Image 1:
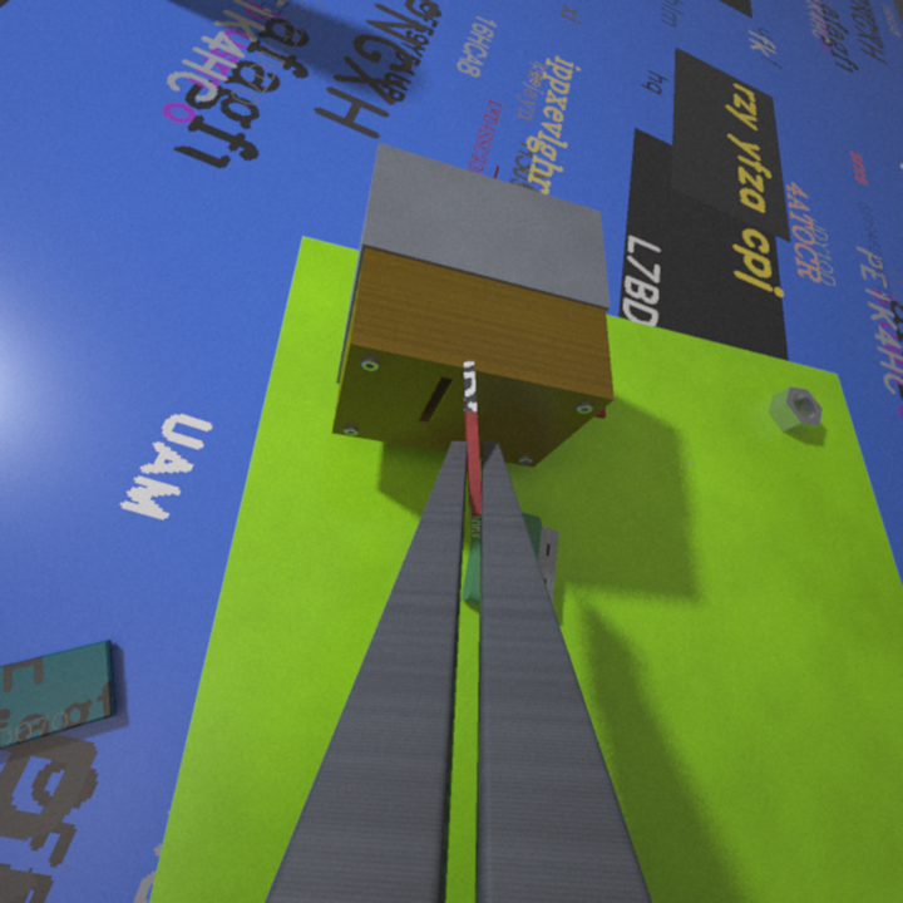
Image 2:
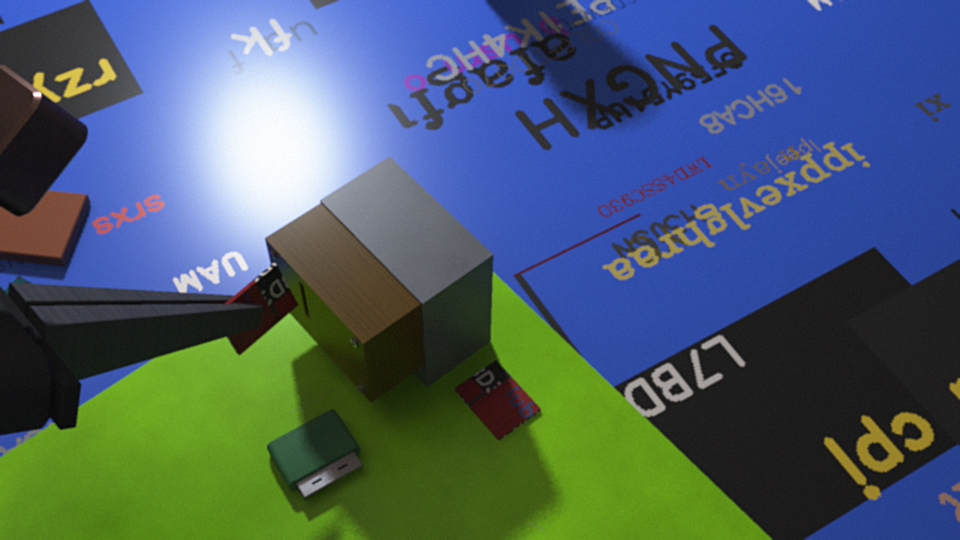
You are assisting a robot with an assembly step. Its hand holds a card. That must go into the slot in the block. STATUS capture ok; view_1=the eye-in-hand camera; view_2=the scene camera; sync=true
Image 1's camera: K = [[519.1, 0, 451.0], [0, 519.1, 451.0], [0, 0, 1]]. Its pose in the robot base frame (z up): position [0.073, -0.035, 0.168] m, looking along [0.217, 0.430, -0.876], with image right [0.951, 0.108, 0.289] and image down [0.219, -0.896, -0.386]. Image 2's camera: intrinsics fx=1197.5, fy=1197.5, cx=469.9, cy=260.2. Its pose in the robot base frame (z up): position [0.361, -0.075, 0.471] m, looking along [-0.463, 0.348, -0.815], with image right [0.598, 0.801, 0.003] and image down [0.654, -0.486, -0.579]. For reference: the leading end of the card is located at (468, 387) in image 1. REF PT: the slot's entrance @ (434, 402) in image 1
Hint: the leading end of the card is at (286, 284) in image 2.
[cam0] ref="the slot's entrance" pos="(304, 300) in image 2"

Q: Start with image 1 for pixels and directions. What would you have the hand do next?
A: Tilt the card's back end 5° left and 5° toward the camera, pivoting on its leading end. Roll it 18° clockwise, as seen from its back end. Shift the card 8.1 mm left and 20.7 mm away from the camera. Then slide it straight in.
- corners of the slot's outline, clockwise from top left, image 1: (442, 377), (453, 380), (428, 423), (418, 421)
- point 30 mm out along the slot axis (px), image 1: (427, 509)
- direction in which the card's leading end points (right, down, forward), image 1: [-0.03, -0.94, 0.33]
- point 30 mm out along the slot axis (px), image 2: (245, 339)
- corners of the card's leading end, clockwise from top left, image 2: (273, 262), (276, 264), (298, 304), (296, 302)
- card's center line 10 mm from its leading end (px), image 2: (268, 299)
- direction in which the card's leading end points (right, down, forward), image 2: [0.69, -0.62, 0.37]
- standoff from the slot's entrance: 7.6 mm
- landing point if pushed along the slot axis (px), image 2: (301, 274)
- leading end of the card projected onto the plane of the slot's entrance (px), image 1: (469, 360)
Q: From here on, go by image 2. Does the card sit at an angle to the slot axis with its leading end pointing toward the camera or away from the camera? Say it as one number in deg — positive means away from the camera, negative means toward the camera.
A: 0
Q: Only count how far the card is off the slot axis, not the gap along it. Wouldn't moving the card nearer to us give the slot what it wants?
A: No
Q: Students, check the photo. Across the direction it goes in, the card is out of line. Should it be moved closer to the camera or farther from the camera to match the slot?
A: Farther
